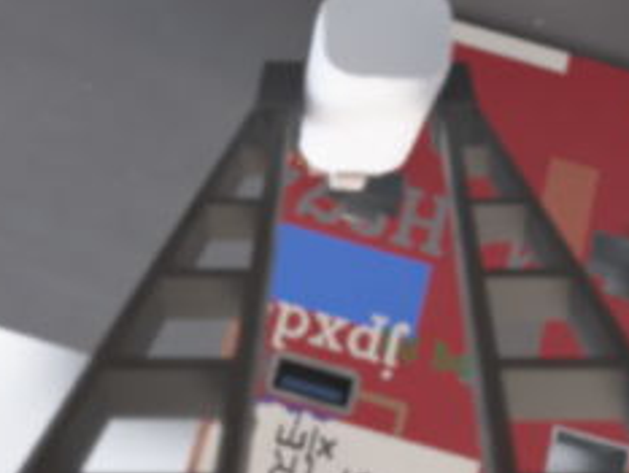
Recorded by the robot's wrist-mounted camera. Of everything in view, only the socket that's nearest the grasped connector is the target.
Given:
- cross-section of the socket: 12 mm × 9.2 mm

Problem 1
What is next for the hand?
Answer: Turn the grasped connector 15° clockwise, as seen from its back end. Move the grasped connector 5.0 mm to the right and 1.3 mm toward the viewer. Then slide it straight in.
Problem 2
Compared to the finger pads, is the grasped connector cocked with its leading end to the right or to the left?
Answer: Left
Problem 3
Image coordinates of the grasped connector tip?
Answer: (345, 155)
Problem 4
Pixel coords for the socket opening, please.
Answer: (366, 186)
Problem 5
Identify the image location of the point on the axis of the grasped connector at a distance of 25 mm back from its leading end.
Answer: (361, 108)
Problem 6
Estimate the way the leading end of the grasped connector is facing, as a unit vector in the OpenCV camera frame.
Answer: [-0.10, 0.36, 0.93]
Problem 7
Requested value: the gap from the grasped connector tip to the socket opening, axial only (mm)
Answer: 8.3
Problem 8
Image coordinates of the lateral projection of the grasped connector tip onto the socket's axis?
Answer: (372, 173)
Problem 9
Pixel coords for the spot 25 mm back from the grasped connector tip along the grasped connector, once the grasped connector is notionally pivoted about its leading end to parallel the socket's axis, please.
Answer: (361, 108)
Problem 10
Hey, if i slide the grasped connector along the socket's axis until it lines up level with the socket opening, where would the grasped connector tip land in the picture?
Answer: (341, 169)
